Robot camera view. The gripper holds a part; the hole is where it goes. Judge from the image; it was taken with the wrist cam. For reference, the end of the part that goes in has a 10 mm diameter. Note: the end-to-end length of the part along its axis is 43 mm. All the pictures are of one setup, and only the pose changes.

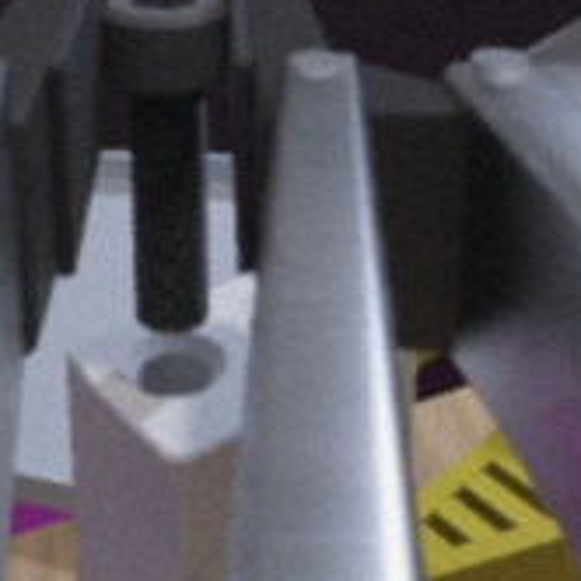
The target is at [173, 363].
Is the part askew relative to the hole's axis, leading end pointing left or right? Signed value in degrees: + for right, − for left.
0
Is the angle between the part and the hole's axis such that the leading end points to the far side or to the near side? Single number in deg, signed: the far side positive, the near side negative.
0
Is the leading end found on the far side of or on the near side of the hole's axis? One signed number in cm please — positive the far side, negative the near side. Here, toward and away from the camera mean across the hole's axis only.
0.00
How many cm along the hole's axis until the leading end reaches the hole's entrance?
0.72 cm

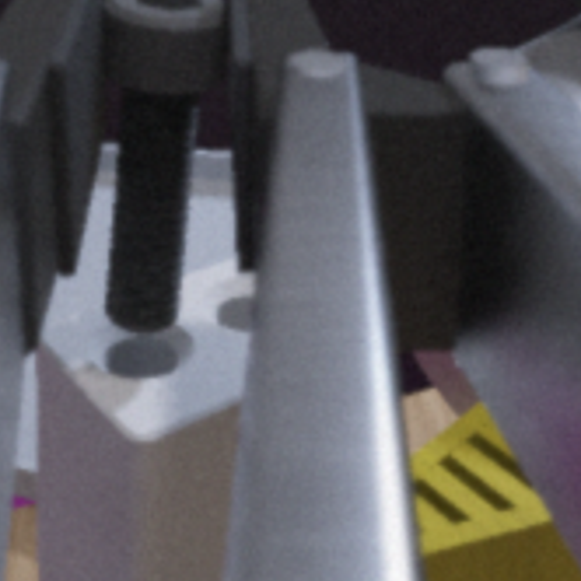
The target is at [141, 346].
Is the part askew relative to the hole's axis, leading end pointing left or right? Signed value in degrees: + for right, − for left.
-4
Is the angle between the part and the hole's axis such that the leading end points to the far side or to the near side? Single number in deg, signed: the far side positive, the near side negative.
0
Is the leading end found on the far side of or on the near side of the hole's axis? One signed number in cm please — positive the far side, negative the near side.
-0.30
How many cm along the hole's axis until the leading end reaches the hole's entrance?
0.69 cm

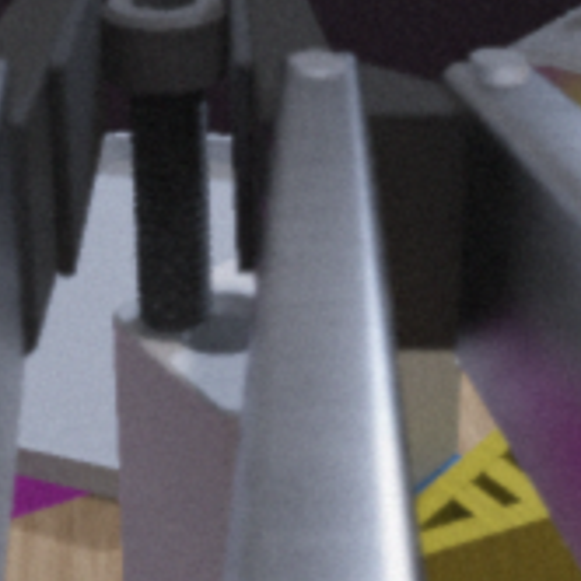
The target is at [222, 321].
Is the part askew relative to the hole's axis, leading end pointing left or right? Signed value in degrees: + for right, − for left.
1
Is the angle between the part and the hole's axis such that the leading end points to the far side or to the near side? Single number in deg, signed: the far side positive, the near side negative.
0
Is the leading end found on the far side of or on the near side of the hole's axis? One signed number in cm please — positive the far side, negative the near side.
0.03
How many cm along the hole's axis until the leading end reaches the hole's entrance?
0.13 cm

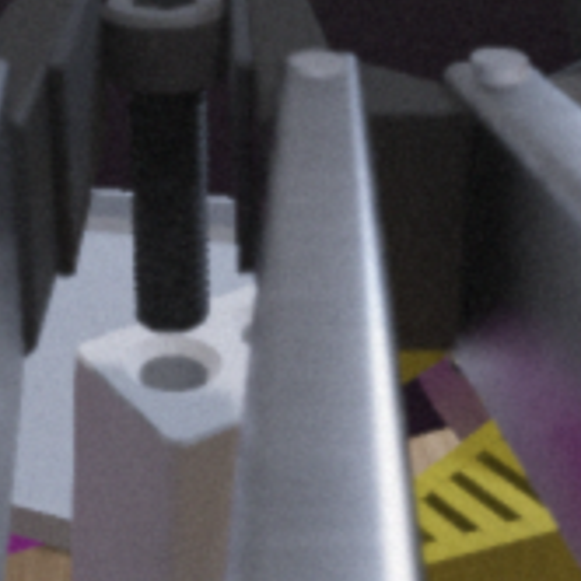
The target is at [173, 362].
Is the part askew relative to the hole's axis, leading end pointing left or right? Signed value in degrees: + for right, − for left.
3
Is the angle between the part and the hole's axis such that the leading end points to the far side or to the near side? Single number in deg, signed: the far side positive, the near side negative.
2
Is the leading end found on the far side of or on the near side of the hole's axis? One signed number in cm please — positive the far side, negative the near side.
-1.33
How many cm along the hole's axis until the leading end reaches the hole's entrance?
1.53 cm

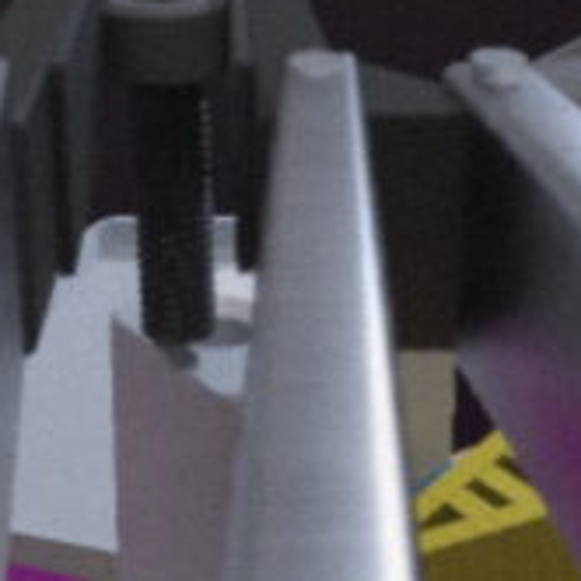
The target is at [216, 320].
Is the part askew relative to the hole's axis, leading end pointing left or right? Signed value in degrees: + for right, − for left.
1
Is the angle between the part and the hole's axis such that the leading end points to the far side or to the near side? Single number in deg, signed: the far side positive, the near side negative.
-1
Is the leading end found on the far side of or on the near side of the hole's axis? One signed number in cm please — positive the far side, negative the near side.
-0.75
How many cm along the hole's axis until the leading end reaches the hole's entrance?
0.30 cm

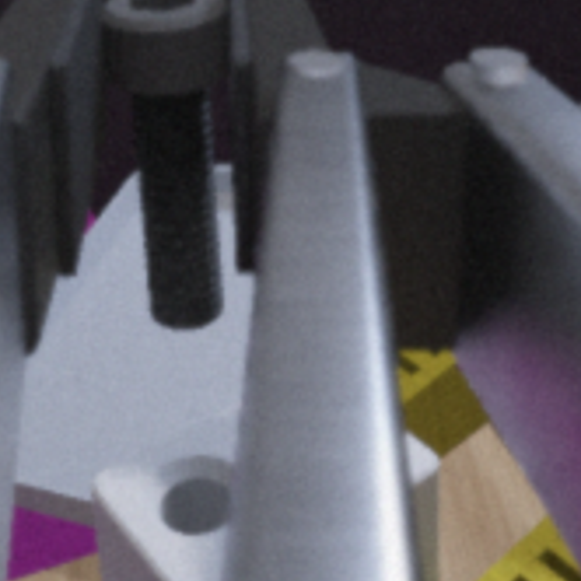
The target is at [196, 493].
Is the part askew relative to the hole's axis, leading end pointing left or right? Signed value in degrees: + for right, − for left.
0
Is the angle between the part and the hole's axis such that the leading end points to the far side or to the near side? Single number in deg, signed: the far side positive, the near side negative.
0
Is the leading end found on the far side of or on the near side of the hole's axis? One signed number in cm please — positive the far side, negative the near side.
0.41
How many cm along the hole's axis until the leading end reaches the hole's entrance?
2.52 cm

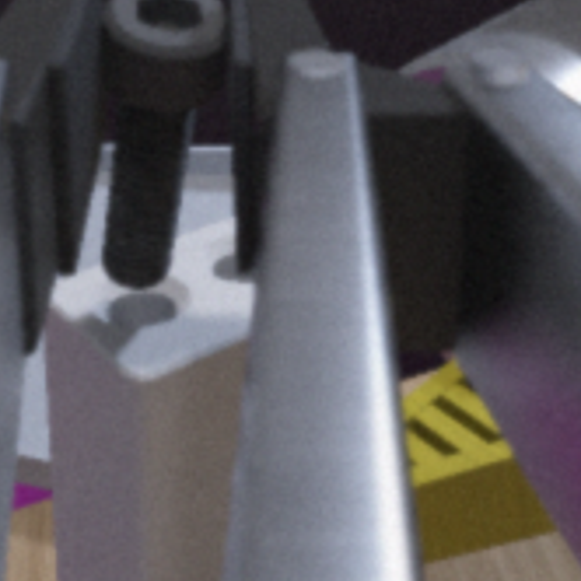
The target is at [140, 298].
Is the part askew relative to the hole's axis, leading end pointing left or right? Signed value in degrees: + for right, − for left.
-7
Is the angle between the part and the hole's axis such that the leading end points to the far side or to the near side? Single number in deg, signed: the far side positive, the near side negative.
18
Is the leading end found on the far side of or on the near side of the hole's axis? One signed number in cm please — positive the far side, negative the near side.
-0.17
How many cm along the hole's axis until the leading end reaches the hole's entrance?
0.63 cm

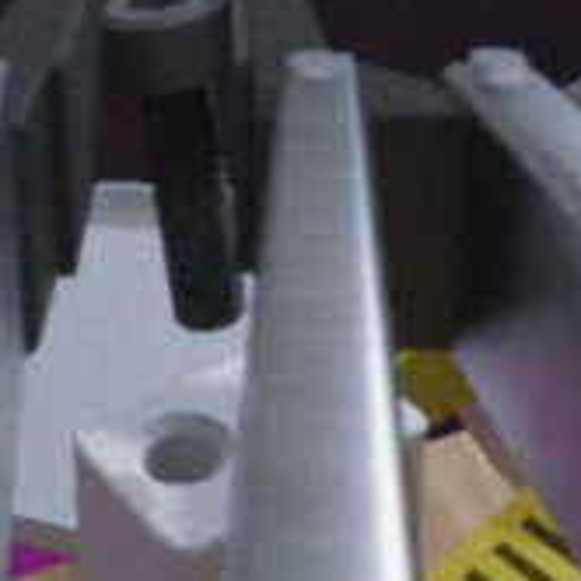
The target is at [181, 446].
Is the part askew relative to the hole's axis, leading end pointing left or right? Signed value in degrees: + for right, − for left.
7
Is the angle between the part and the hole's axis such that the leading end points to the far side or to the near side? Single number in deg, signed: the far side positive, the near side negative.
0
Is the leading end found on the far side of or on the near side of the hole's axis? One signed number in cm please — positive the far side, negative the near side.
0.35
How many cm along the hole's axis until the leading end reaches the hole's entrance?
1.72 cm
